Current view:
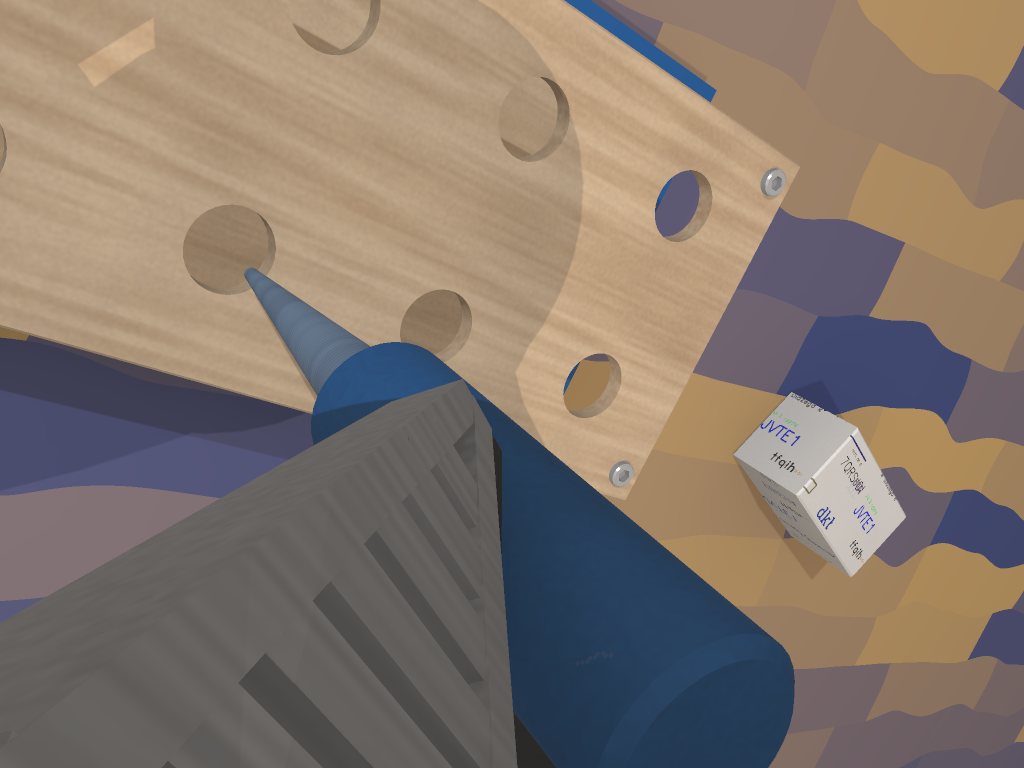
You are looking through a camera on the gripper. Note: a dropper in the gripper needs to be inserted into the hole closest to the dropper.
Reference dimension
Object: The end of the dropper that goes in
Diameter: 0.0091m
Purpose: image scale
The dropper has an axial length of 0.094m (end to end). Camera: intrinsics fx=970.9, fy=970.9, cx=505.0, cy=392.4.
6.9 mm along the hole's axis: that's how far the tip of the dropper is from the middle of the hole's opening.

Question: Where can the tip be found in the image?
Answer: [251, 274]

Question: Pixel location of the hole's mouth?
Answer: [230, 250]

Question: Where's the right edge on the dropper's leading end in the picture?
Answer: [257, 272]

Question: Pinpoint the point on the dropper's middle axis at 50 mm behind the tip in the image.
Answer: [403, 432]

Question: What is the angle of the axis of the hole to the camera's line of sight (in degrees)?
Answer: 22°

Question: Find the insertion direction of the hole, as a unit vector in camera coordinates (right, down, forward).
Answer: [-0.49, -0.39, 0.78]

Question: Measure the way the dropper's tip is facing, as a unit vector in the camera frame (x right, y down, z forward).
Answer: [-0.49, -0.39, 0.78]

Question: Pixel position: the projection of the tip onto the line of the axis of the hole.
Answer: [244, 264]

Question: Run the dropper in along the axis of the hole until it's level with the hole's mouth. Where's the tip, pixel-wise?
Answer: [236, 259]

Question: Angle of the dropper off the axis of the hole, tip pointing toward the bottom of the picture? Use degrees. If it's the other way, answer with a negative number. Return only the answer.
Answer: 0

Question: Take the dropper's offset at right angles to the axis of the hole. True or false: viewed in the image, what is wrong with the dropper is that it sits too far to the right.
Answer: True

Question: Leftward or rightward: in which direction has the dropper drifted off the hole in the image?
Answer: Rightward

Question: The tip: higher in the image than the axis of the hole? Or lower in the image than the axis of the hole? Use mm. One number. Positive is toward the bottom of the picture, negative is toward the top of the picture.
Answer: 1.4

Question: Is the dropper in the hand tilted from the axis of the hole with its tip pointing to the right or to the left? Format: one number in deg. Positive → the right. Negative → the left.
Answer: 0

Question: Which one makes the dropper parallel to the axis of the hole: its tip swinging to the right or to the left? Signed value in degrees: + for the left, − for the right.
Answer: 0
